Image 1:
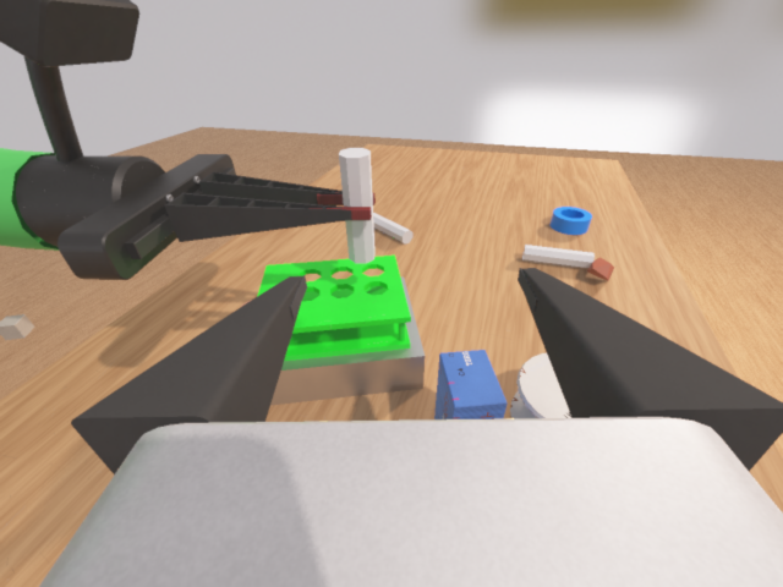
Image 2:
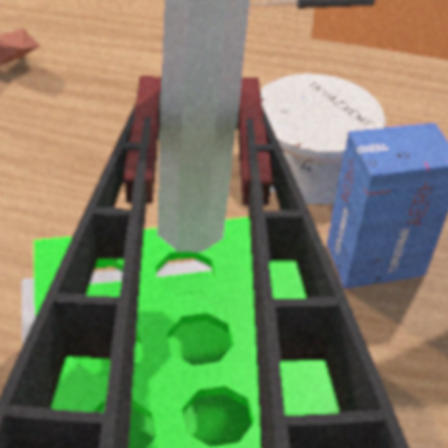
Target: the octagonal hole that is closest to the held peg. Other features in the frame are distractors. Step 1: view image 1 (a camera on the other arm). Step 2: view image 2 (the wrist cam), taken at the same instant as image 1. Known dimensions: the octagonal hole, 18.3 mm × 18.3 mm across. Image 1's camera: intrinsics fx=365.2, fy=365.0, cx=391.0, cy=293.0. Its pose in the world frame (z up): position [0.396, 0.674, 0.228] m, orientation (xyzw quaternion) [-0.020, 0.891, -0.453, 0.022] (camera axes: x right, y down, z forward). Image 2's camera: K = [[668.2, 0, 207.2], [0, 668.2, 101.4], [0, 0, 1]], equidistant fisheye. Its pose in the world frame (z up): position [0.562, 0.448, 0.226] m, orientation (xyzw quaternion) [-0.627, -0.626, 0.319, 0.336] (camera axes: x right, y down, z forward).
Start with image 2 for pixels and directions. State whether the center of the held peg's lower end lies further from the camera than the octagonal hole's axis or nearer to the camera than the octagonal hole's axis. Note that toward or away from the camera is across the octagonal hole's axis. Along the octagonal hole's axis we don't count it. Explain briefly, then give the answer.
Image 2: lower end at (190, 227), octagonal hole at (185, 271)
Image 1: lower end at (362, 256), octagonal hole at (375, 287)
Let g be the gap along the axis, d the offset away from image 2's camera, and s the offset to the right in image 2
s ≈ 1.4 mm
In image 2 it looks 12.2 mm out along the axis: 0.65 g + 0.76 d = 12.2
In image 1 it looks 23.2 mm out along the axis: 0.82 g - 0.06 d - 0.57 s = 23.2
Solving: g = 28.6 mm, d = -8.4 mm
Final answer: nearer
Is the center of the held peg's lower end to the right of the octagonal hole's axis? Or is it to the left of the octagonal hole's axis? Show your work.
Lower end at (190, 227), octagonal hole at (185, 271)
Gap along the axis ≈ 28.7 mm
Pushed straight in, it lands at (190, 293)
Its miss has a component of 4.7 px to the right
Scale that way ≈ 3.25 px/mm
Offset = 4.7 / 3.25 = 1.4 mm
Final answer: right
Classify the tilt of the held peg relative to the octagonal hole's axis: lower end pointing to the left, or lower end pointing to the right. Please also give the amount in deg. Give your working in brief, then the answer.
Lower end at (190, 227)
50 mm back along its center line: (201, 71)
If it were straight, that would be at (191, 72)
The difference has a component of 10.1 px to the right
At about 4.38 px/mm, that's 10.1 / 4.38 = 2.3 mm
Its tail end leans asin(2.3 / 50) = 3° that way, so its lower end points to the left
Final answer: left, 3°
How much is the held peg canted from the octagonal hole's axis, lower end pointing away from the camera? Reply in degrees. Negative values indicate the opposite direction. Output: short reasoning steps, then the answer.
Lower end at (190, 227)
50 mm back along its center line: (201, 71)
If it were straight, that would be at (191, 72)
The difference has a component of 1.5 px further from the camera
At about 2.33 px/mm, that's 1.5 / 2.33 = 0.6 mm
Its tail end leans asin(0.6 / 50) = 1° that way, so its lower end points nearer to the camera
Final answer: -1
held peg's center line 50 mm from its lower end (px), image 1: (357, 190)
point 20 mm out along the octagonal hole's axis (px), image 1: (374, 265)
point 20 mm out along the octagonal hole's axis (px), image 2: (185, 227)
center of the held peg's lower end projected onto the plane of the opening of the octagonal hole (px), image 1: (364, 288)
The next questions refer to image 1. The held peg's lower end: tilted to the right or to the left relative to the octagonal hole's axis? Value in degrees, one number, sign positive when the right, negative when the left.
0
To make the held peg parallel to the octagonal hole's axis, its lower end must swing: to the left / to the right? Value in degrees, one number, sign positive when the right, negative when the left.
0
